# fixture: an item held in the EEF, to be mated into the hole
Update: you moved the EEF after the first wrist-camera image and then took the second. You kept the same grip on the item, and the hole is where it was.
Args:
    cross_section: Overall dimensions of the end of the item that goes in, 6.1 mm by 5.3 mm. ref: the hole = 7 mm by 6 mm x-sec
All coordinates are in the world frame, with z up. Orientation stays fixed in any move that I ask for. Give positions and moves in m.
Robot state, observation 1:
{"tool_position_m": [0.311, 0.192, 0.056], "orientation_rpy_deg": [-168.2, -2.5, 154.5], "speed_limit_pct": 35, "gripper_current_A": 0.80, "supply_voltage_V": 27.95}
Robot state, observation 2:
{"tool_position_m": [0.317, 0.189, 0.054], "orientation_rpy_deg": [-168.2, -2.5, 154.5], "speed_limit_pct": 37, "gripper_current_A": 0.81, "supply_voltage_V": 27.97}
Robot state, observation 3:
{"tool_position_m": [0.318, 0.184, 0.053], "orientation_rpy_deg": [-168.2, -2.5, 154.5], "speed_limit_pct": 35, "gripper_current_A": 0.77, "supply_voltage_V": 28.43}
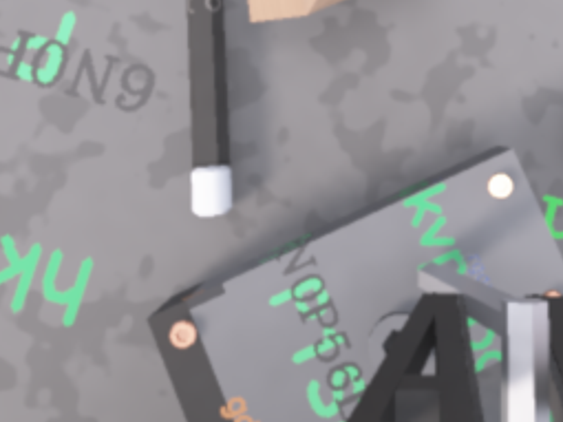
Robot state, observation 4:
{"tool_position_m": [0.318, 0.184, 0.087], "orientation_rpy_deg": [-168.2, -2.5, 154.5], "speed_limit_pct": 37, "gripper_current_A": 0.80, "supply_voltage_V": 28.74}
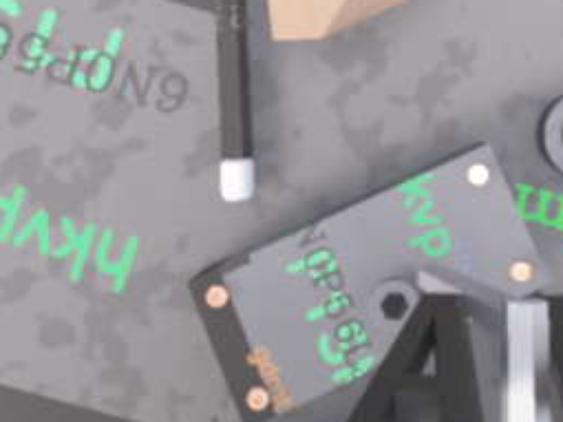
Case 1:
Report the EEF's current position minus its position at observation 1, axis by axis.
[0.007, -0.008, 0.031]
